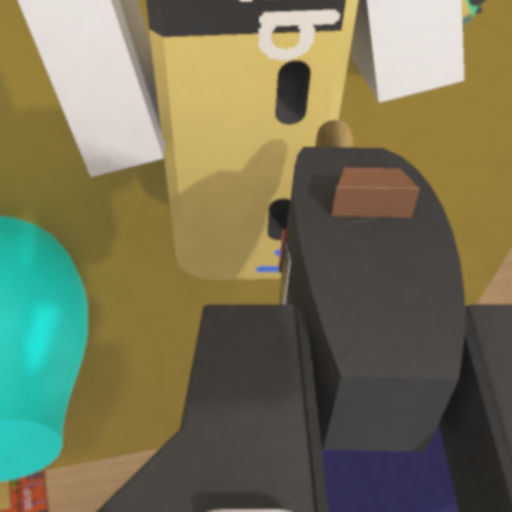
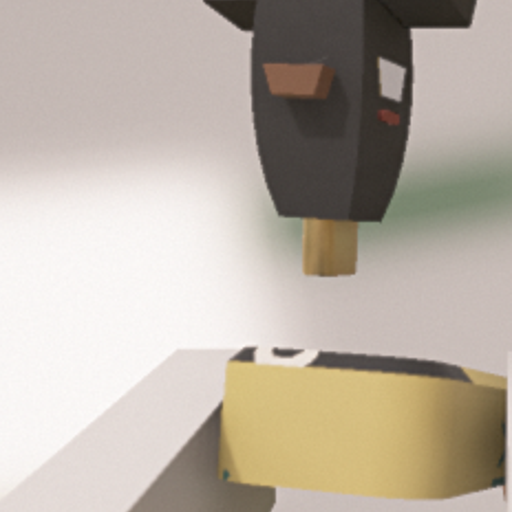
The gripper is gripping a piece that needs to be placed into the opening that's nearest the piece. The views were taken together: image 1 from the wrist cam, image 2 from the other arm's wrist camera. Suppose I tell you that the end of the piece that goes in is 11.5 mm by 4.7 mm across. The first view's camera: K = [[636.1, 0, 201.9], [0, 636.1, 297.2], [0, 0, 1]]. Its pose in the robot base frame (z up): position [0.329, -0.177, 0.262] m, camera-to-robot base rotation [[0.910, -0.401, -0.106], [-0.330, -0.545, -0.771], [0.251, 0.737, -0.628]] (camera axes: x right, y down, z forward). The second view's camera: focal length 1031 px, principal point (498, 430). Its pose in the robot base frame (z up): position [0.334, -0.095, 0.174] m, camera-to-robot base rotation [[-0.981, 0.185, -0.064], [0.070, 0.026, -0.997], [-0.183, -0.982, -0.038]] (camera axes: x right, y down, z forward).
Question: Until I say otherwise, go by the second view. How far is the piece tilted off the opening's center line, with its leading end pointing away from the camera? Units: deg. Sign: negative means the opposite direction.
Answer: 10
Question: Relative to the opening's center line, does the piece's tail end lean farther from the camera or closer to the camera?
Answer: closer
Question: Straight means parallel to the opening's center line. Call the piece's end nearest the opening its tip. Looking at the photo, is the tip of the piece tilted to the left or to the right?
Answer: To the right.
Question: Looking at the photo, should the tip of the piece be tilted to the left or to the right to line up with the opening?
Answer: To the left.
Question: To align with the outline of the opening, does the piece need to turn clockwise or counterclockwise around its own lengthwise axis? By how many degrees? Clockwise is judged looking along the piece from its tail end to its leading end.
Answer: counterclockwise, 2 degrees
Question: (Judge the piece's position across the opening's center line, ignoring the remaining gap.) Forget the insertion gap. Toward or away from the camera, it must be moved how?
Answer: Toward the camera
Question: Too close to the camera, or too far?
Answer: Too far.
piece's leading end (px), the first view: (329, 154)
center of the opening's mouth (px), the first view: (292, 94)
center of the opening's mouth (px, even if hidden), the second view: (348, 360)
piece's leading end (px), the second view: (329, 274)
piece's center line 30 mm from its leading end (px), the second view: (336, 50)
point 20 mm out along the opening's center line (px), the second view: (360, 216)
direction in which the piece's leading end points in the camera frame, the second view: [-0.06, 0.98, 0.20]
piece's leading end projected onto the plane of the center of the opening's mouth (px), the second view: (322, 359)
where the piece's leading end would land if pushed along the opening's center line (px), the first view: (320, 101)
